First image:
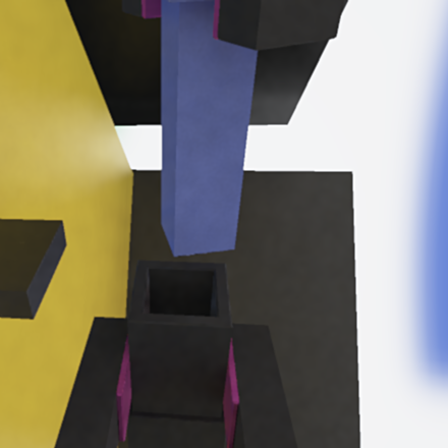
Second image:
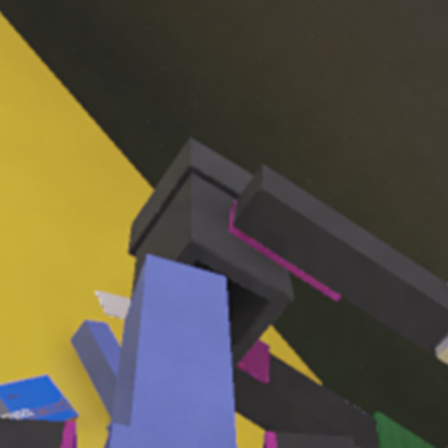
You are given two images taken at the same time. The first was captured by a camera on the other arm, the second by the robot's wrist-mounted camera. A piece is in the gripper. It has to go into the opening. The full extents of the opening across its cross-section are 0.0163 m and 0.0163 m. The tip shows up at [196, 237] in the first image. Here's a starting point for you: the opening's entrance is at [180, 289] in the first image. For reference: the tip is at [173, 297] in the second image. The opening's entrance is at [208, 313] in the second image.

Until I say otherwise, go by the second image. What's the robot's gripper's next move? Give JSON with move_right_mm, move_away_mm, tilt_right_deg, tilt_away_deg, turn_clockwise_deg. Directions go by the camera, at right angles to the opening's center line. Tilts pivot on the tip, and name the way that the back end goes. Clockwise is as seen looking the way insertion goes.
{"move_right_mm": 6.4, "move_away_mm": 8.2, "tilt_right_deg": 0, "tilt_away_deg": 0, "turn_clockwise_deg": 15}
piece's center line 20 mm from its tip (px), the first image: [200, 160]
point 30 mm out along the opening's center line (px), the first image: [184, 173]
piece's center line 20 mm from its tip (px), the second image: [171, 360]
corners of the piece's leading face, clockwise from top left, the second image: [149, 256], [222, 277], [197, 338], [127, 317]
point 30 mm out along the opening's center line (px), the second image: [211, 408]
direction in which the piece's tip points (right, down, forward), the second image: [0.12, -0.48, 0.87]
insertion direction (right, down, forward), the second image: [0.12, -0.48, 0.87]
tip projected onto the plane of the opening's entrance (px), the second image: [174, 275]
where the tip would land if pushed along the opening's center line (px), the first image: [194, 264]
